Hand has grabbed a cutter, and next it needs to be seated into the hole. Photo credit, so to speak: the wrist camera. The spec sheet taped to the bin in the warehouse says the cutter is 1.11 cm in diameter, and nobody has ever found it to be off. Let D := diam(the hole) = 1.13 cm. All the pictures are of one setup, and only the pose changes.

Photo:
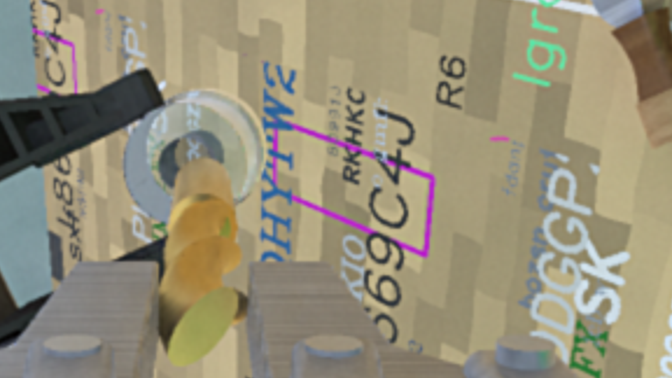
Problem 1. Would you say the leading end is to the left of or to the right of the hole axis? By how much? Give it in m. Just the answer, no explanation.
Right, 0.0048 m

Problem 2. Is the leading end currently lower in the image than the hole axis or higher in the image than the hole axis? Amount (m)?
Lower, 0.0028 m

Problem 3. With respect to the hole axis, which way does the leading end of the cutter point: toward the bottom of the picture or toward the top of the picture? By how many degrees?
Up, 2 deg
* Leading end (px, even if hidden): (202, 184)

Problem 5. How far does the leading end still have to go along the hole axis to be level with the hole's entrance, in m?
Hard to tell from nearly end-on: roughly 0.0000 to 0.0210 m. A look from the side would help.

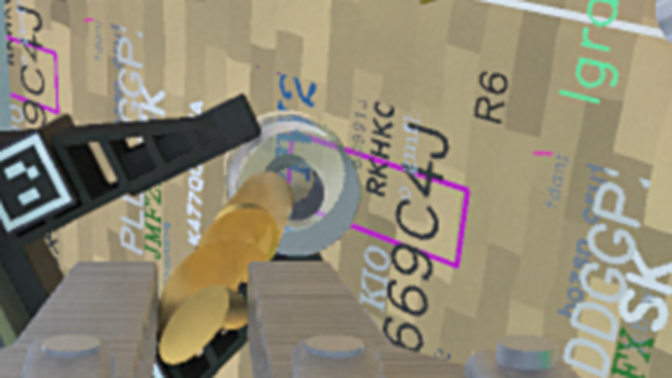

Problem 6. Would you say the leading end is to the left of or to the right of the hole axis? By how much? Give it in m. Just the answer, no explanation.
Left, 0.0067 m

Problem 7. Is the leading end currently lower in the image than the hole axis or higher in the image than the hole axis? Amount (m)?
Lower, 0.0001 m

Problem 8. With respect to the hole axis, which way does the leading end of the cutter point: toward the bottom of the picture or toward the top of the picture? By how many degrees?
0 deg
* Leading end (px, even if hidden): (266, 198)

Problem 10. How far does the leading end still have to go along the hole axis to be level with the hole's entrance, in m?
Hard to tell from nearly end-on: roughly 0.0000 to 0.0190 m. A look from the side would help.

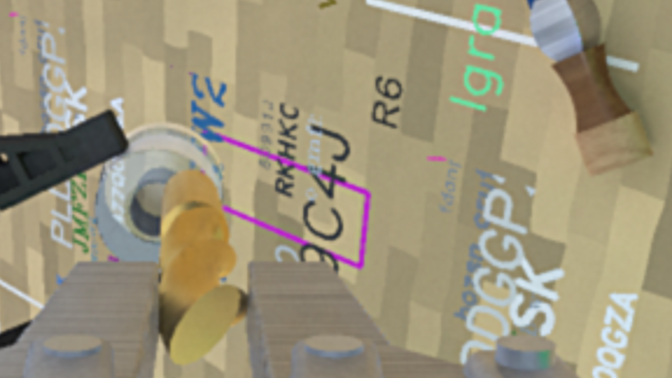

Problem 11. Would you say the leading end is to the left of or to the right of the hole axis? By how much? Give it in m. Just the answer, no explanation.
Right, 0.0071 m

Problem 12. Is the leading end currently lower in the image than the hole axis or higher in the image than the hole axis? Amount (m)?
Higher, 0.0043 m

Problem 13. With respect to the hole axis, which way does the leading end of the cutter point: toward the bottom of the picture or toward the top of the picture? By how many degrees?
Down, 2 deg
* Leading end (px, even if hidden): (190, 196)

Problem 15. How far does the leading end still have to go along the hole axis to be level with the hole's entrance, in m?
Hard to tell from nearly end-on: roughly 0.0000 to 0.0200 m. A look from the side would help.

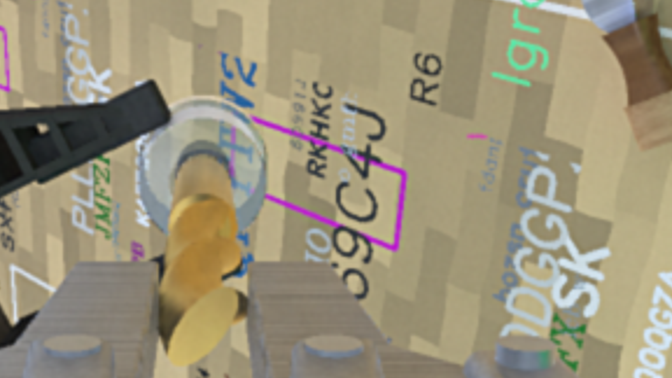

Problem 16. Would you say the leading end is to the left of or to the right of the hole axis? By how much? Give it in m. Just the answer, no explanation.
0.0000 m

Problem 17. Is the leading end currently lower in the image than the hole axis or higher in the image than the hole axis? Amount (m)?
0.0000 m

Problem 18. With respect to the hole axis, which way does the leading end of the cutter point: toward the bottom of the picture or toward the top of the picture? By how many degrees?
0 deg
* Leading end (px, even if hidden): (202, 184)

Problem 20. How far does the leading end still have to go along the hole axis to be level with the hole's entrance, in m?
Hard to tell from nearly end-on: roughly 0.0000 to 0.0140 m. A look from the side would help.

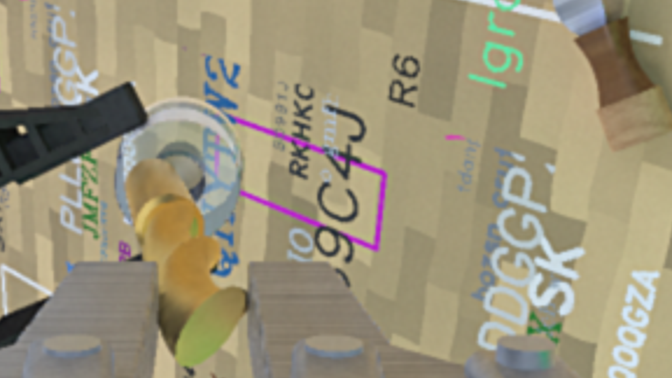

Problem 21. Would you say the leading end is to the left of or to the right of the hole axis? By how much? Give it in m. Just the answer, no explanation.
Left, 0.0048 m

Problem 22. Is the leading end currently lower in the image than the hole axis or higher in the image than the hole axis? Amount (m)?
Higher, 0.0006 m

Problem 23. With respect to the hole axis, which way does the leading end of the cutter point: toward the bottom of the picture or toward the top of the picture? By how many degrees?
0 deg
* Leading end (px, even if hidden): (152, 185)

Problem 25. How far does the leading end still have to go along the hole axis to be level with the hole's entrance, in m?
Hard to tell from nearly end-on: roughly 0.0000 to 0.0190 m. A look from the side would help.

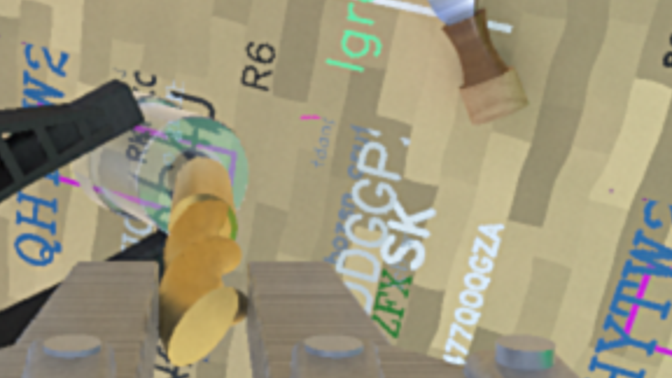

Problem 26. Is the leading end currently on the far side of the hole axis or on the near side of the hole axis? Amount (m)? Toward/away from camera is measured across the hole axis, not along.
Near side, 0.0035 m

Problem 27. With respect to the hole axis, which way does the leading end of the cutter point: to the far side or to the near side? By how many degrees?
Far side, 23 deg
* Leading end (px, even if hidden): (202, 184)
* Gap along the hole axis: 0.0118 m

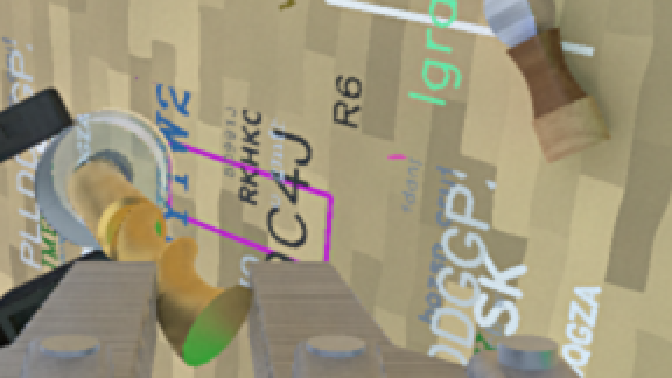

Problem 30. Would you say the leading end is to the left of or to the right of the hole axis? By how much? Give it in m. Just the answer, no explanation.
0.0000 m

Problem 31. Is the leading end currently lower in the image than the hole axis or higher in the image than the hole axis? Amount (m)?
Lower, 0.0001 m

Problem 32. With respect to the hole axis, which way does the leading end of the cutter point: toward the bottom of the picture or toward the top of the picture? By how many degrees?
Up, 3 deg
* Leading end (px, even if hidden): (95, 189)

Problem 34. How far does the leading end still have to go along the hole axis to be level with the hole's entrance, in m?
Hard to tell from nearly end-on: roughly 0.0000 to 0.0180 m. A look from the side would help.

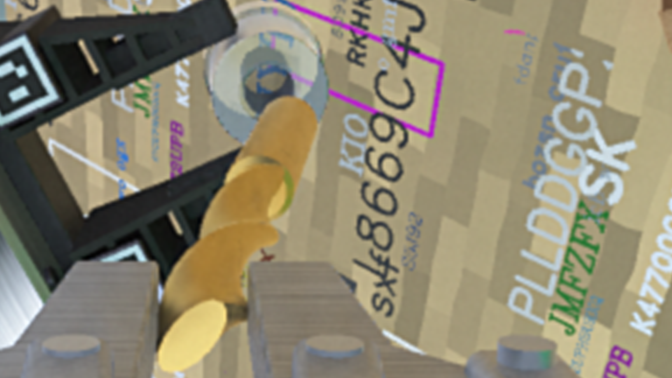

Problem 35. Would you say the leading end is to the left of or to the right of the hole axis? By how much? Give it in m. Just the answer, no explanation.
Right, 0.0021 m

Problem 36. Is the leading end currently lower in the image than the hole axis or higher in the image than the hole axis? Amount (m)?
0.0000 m

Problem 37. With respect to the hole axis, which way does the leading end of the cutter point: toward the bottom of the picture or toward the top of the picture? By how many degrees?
0 deg
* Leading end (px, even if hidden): (289, 123)

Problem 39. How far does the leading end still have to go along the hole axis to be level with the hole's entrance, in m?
Hard to tell from nearly end-on: roughly 0.0170 to 0.0420 m. A look from the side would help.
